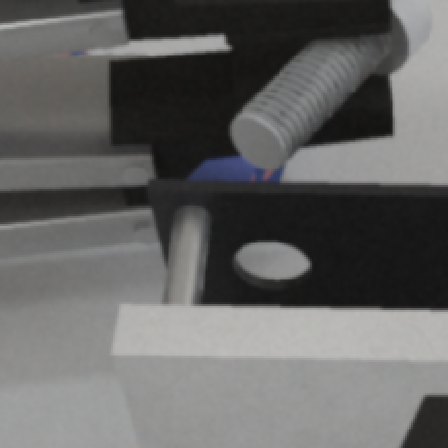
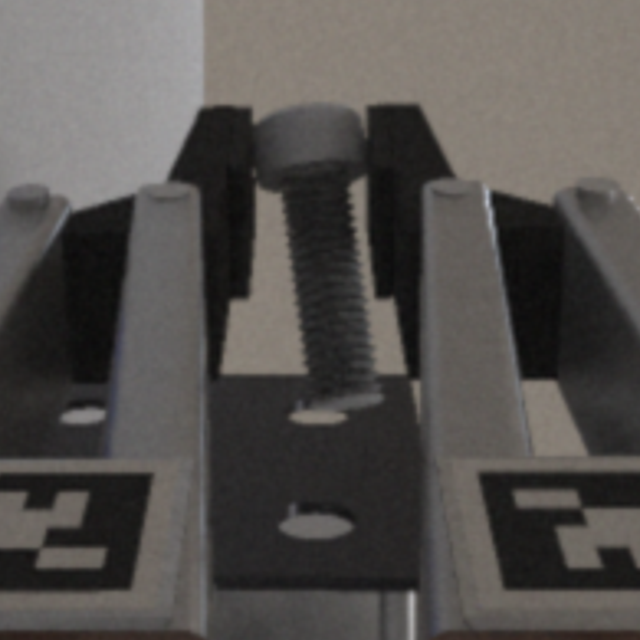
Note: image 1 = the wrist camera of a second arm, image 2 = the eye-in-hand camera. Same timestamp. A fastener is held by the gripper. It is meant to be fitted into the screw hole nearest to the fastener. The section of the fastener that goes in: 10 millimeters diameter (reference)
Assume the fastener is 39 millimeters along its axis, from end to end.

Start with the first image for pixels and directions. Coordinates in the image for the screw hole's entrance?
(273, 255)
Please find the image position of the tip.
(257, 144)
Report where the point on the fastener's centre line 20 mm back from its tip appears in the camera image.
(329, 69)
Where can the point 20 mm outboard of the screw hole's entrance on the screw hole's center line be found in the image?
(284, 149)
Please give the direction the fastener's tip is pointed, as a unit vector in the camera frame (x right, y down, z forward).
[-0.47, 0.66, -0.58]
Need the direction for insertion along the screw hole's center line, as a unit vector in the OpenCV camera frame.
[-0.02, 0.84, -0.54]
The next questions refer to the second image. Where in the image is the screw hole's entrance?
(315, 519)
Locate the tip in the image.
(346, 406)
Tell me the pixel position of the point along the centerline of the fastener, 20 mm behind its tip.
(324, 255)
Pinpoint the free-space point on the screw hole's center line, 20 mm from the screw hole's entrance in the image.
(314, 376)
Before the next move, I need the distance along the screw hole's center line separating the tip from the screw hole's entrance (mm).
17.3
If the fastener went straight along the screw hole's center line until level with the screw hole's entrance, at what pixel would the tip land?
(347, 531)
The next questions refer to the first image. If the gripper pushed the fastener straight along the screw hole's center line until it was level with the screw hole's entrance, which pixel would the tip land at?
(245, 236)
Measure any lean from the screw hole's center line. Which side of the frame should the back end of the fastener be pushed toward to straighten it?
Left
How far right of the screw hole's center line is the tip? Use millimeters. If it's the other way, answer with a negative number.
-4.1
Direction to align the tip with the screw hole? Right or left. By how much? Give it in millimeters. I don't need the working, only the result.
4.1 mm right
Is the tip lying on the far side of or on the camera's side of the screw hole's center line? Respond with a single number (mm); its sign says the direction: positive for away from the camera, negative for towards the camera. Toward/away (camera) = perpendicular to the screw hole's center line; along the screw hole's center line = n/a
-3.5
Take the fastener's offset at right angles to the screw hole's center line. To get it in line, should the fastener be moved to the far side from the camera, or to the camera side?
To the far side from the camera, 3.5 mm.
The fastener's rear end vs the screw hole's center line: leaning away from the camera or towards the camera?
away
